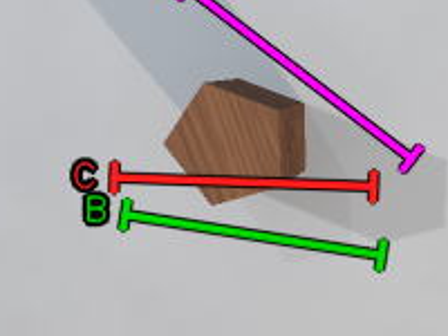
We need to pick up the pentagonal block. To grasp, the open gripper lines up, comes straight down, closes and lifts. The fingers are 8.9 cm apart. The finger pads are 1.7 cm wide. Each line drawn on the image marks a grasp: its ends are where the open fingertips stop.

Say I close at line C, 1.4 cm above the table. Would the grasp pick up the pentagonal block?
Yes
